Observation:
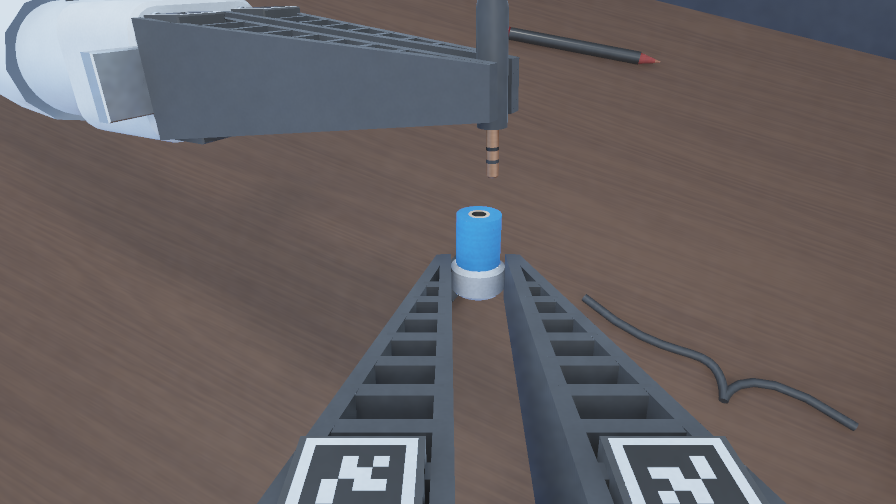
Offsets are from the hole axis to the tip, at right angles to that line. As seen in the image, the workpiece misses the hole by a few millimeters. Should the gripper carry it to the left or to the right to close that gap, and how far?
To the left, 3.4 mm
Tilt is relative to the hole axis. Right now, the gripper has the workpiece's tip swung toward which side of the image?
Right
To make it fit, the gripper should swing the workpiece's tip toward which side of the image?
Left
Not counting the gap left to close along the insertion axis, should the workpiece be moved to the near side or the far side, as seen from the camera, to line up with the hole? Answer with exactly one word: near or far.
near
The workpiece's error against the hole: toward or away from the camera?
Away
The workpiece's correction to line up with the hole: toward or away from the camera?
Toward
